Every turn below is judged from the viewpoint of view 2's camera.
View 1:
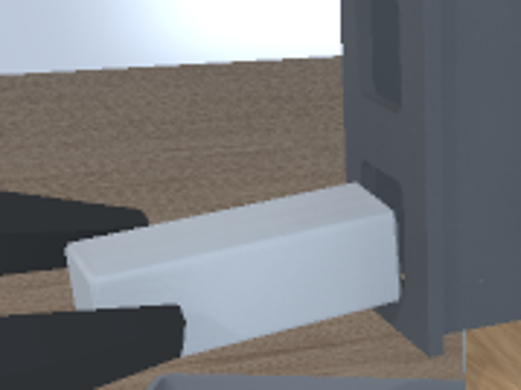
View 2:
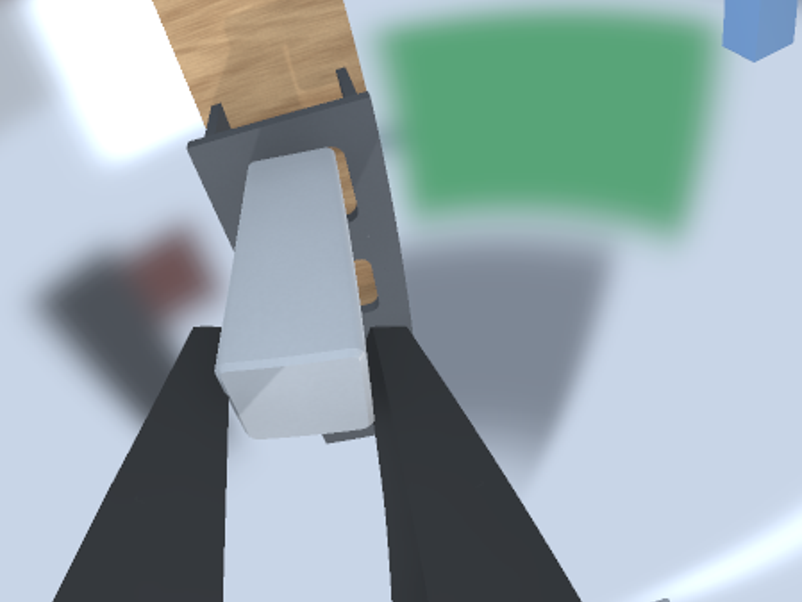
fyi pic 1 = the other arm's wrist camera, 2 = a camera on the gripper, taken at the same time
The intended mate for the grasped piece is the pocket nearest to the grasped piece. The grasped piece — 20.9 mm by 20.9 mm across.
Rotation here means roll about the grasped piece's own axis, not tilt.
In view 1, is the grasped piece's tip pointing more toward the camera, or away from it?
Away

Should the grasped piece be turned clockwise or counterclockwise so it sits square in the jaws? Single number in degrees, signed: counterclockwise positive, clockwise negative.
-17
